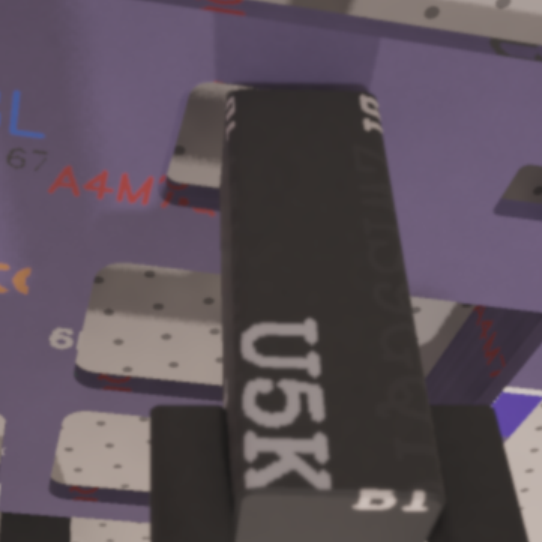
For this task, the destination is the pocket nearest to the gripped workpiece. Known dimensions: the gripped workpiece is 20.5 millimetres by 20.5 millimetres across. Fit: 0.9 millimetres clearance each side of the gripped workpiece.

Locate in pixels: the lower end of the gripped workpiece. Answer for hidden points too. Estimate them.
[294, 144]
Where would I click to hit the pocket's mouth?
[250, 155]
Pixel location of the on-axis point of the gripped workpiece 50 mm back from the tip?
[320, 444]
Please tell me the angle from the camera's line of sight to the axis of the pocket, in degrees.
43 deg
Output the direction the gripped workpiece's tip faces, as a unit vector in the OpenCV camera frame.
[0.04, -0.78, 0.63]
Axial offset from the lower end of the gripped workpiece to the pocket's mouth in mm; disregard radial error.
2.8 mm
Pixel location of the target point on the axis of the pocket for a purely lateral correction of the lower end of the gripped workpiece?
[251, 168]
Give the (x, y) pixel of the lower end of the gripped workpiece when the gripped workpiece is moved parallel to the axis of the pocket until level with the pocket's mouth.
[292, 132]
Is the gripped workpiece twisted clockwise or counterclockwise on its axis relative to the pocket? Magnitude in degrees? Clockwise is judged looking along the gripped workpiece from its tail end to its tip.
Counterclockwise, 10 deg
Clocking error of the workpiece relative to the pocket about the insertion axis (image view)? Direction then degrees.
CCW 10 deg
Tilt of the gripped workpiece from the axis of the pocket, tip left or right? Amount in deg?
Right, 2 deg
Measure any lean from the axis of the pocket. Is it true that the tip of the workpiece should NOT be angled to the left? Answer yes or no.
no
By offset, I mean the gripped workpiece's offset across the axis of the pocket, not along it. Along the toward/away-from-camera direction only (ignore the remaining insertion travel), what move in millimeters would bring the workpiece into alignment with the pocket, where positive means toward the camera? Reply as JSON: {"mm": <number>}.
{"mm": -3.3}
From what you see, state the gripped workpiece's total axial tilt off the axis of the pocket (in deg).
2 deg
